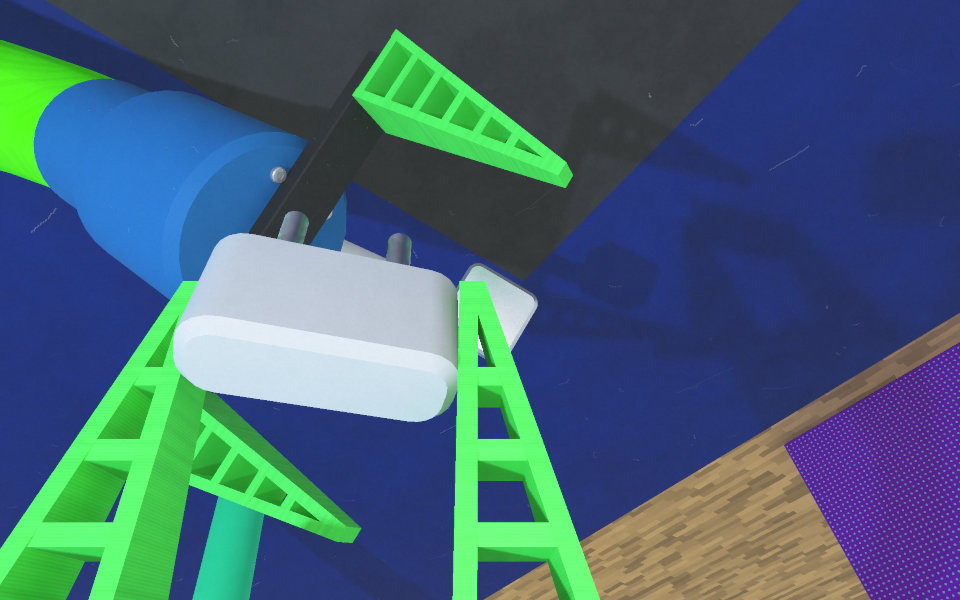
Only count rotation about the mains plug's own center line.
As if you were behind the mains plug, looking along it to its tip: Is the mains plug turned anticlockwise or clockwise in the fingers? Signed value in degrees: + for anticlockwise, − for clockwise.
-16.2
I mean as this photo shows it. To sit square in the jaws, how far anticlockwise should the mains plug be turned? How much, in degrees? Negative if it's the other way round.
16.2
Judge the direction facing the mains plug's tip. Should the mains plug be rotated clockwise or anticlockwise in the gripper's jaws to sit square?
clockwise
